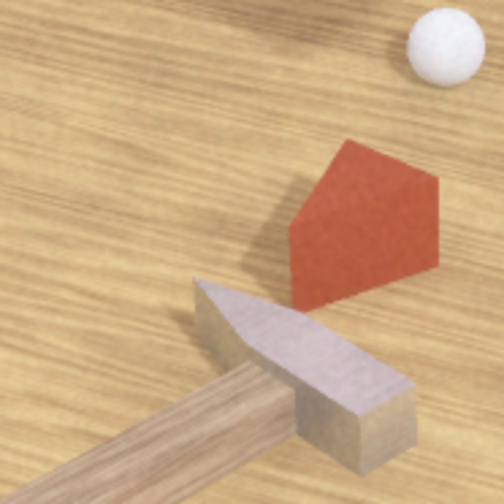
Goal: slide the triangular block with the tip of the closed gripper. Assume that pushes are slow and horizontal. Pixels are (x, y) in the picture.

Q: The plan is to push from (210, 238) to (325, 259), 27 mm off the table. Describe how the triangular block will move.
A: It slides, and turns counterclockwise by about 35° (seen from above).
